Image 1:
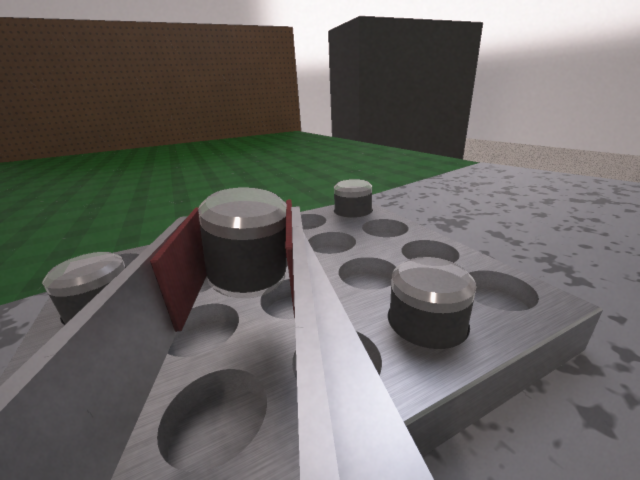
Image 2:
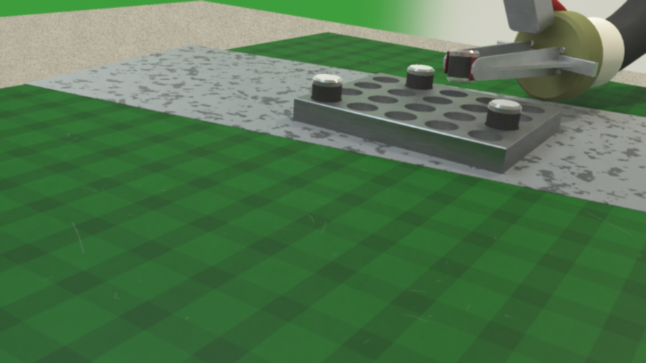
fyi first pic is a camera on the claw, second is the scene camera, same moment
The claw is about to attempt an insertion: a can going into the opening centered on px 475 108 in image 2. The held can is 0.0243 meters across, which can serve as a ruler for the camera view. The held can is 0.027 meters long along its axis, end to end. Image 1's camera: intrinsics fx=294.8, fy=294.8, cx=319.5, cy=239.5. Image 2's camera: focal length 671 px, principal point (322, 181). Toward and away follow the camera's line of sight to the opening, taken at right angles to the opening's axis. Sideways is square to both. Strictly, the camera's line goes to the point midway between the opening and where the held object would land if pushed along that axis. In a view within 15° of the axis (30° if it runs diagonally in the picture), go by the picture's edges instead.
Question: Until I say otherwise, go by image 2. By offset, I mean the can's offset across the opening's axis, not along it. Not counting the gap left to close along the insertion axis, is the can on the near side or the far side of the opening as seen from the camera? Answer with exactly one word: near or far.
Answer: far

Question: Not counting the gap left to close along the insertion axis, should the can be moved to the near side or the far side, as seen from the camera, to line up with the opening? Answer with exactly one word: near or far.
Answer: near

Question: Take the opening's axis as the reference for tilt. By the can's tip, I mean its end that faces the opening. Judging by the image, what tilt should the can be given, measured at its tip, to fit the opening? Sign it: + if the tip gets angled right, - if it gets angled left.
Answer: -2.6°

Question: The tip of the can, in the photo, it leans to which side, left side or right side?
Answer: right

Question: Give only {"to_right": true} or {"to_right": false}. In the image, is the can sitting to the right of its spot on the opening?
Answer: {"to_right": false}

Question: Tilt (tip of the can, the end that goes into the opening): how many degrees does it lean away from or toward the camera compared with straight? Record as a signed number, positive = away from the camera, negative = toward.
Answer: -9.4°

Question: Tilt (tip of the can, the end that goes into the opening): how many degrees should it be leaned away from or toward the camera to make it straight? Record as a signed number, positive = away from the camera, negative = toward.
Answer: 9.4°

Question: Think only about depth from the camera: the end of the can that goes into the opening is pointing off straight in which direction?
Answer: Toward the camera
